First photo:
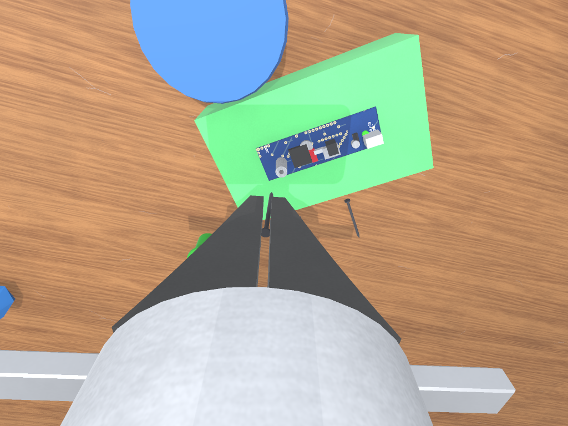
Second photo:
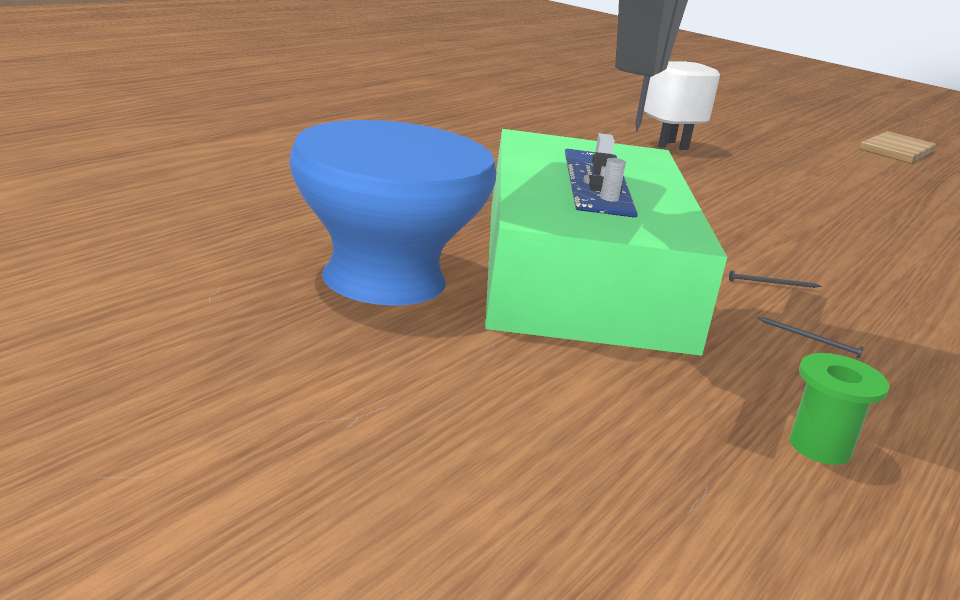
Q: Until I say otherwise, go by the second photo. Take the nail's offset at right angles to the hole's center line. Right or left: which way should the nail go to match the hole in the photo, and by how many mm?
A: Left, 4.7 mm
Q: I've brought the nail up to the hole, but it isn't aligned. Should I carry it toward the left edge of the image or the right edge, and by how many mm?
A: The left edge, 4.7 mm
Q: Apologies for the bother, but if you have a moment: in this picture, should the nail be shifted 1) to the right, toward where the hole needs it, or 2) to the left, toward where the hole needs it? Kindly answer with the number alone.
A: 2
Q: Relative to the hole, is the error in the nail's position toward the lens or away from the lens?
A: Toward the lens
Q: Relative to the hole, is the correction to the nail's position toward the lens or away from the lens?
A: Away from the lens
